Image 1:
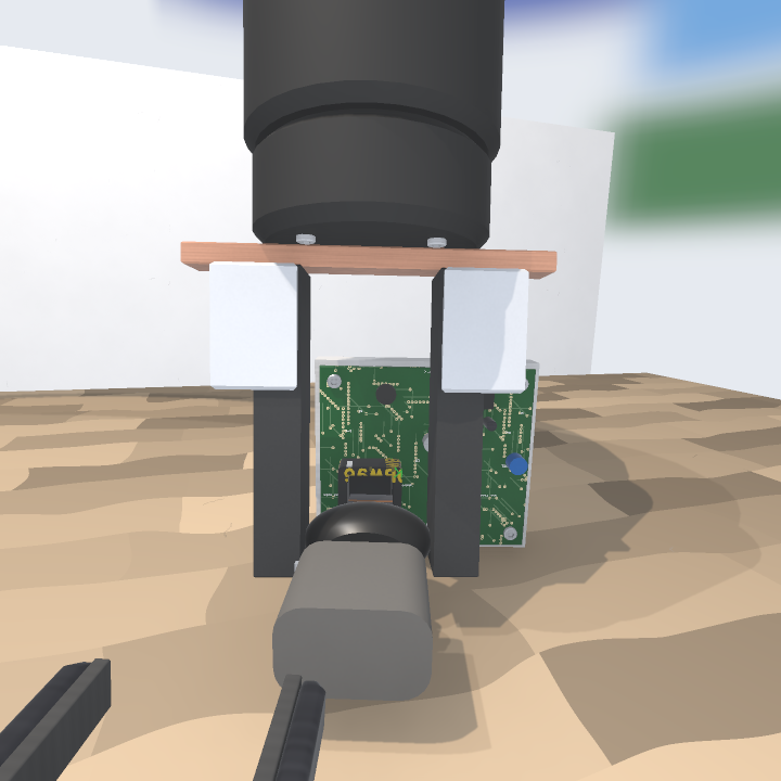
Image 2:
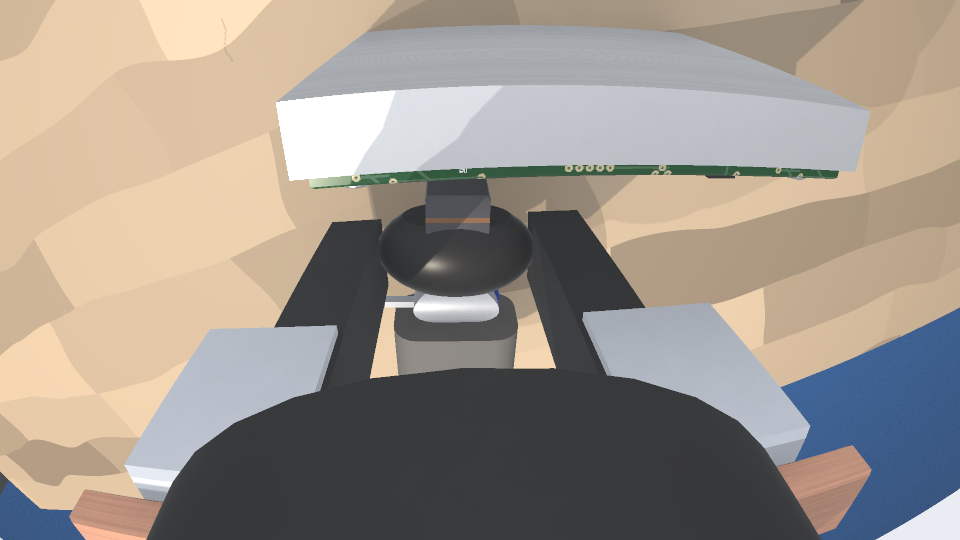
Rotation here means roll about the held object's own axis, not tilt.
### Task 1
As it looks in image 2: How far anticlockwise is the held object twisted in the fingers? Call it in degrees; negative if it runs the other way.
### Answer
0.0
